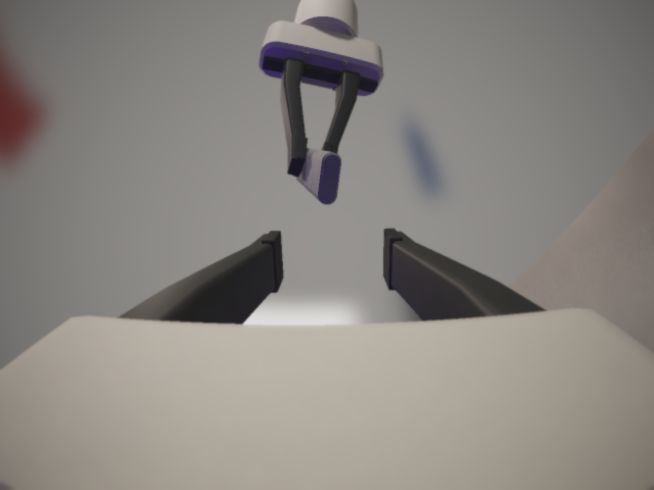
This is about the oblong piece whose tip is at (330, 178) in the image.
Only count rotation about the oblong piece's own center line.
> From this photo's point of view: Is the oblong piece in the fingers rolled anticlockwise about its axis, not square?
Yes
